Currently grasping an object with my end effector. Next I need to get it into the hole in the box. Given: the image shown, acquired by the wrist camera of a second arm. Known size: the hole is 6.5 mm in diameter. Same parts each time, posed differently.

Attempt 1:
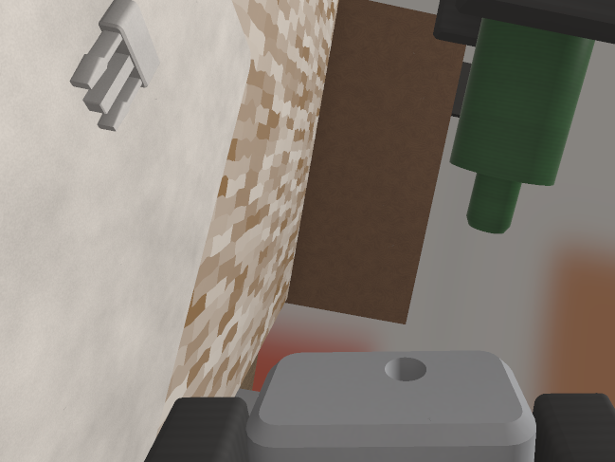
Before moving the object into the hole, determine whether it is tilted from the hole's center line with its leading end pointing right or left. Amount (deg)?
12° left

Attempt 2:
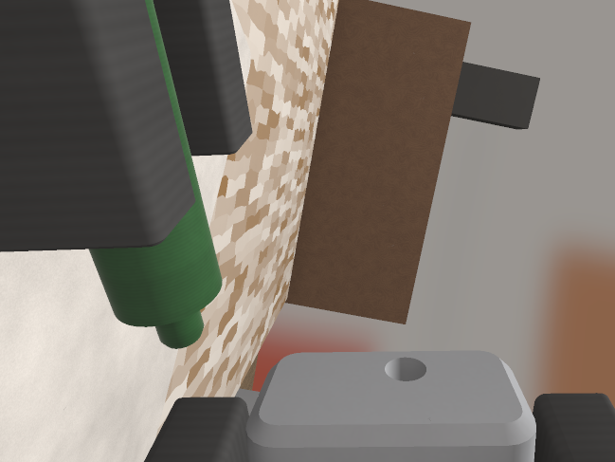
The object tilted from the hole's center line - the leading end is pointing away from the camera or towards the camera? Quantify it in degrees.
13° away
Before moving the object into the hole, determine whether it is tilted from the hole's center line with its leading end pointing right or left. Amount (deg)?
4° right

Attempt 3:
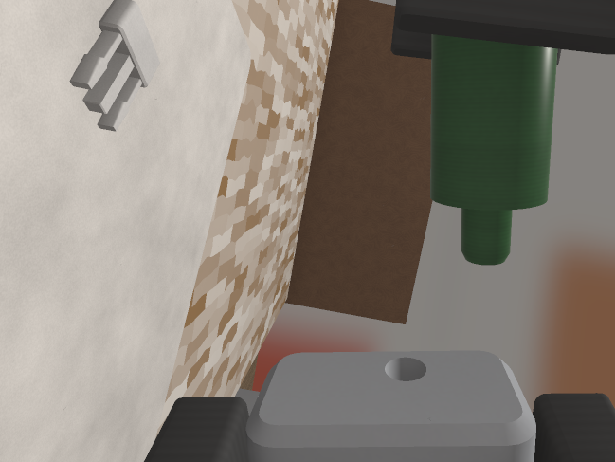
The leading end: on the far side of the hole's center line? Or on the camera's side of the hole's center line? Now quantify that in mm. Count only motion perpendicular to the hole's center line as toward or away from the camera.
4.9 mm to the camera's side
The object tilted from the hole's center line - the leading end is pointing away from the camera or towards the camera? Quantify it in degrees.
0°
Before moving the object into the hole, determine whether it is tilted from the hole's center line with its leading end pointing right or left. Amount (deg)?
0°

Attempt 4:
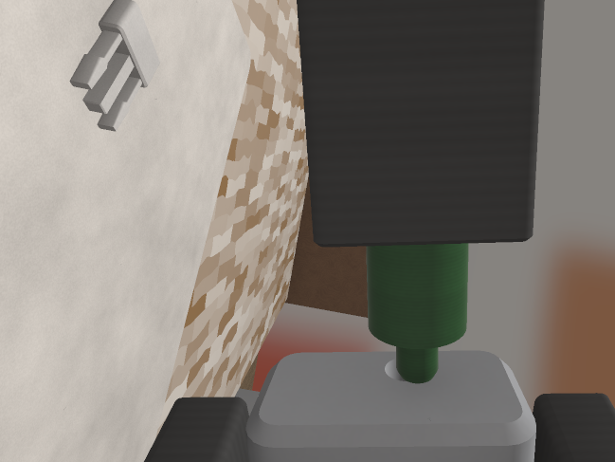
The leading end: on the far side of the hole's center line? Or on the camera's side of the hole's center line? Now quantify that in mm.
1.8 mm to the camera's side
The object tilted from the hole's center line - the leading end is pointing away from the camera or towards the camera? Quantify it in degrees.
0°
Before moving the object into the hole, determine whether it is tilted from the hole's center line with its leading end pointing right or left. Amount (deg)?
0°

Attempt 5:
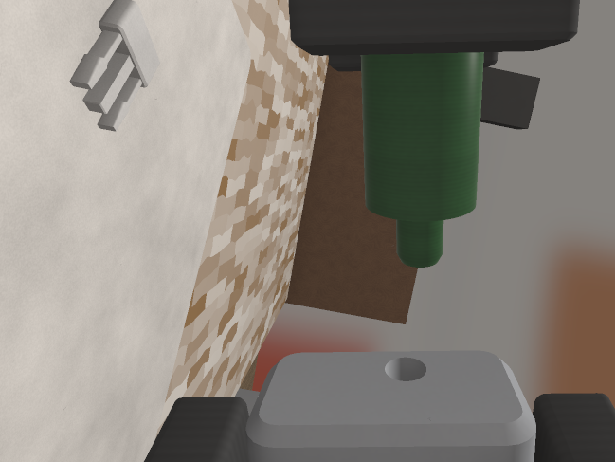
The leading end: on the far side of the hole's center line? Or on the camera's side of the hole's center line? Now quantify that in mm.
3.8 mm to the camera's side
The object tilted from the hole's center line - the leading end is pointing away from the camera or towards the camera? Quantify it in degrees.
6° away
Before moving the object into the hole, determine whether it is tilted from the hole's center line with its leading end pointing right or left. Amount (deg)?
0°

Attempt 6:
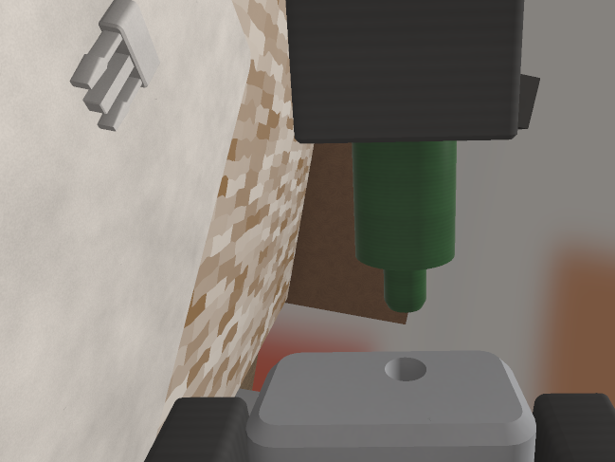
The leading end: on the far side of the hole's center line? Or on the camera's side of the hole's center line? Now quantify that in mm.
0.0 mm
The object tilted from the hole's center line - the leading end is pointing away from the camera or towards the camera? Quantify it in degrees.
0°
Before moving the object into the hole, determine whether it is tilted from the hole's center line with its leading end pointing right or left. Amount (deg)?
0°
